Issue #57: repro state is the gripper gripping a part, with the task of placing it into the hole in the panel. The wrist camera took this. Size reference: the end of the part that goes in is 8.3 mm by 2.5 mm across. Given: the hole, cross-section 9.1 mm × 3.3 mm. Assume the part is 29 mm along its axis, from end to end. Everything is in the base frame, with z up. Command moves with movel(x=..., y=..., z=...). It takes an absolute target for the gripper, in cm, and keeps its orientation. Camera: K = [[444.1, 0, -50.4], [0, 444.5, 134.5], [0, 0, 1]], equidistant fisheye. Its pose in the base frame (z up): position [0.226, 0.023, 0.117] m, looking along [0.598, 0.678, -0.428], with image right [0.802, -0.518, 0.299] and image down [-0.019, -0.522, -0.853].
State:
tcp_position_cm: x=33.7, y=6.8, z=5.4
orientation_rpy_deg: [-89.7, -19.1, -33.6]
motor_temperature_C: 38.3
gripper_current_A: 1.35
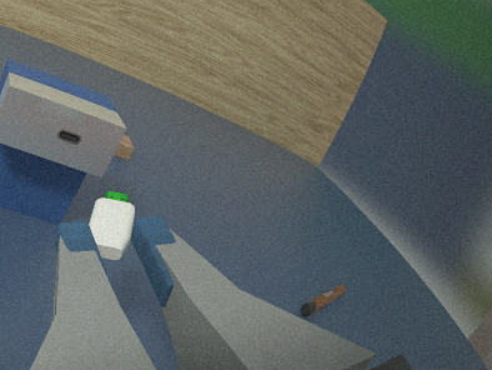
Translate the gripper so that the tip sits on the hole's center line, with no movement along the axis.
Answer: movel(x=32.8, y=7.6, z=5.3)
